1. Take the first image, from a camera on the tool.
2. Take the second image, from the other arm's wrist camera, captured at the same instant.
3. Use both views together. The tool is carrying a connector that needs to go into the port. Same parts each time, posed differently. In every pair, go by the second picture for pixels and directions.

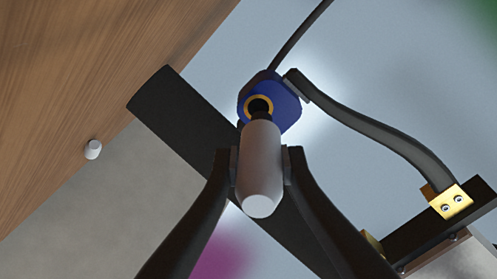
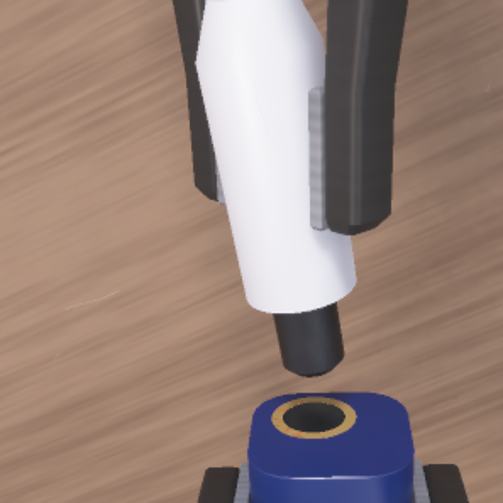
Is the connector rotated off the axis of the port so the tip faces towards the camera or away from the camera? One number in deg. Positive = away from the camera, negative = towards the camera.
3.5

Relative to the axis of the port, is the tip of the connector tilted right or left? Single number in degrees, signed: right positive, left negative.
7.5

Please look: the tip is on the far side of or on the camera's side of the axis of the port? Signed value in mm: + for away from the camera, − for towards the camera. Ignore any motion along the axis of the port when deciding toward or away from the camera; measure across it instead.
-1

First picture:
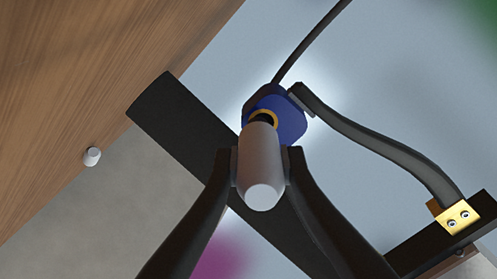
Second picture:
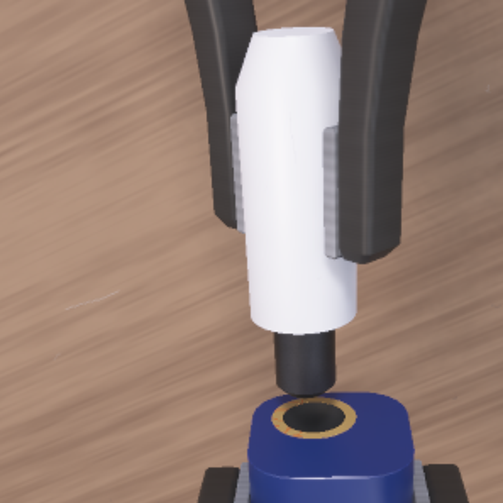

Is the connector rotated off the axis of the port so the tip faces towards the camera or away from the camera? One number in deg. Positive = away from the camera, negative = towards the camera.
0.5

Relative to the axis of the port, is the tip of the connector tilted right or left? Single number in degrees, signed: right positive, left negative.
0.2

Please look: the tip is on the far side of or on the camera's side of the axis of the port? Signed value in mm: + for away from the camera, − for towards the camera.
3

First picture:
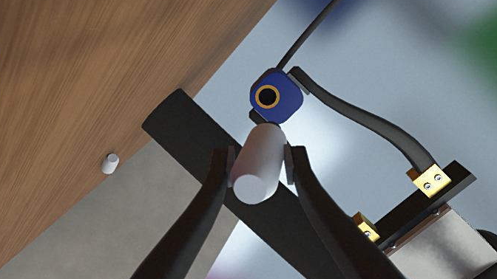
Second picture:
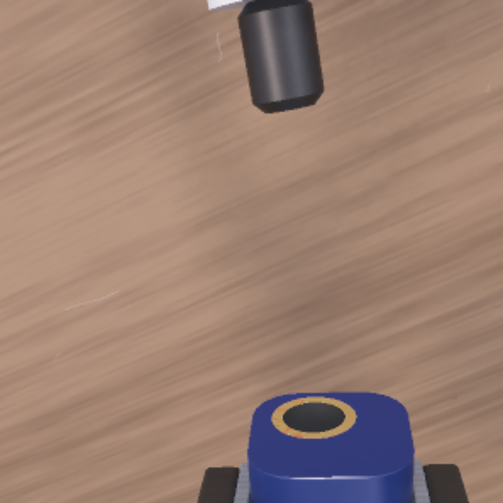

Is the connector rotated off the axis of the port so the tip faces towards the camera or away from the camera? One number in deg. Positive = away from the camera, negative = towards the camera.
-6.4

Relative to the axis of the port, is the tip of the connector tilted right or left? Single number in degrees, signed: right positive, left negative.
7.5

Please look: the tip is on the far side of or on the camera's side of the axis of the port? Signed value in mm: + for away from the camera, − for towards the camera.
-2
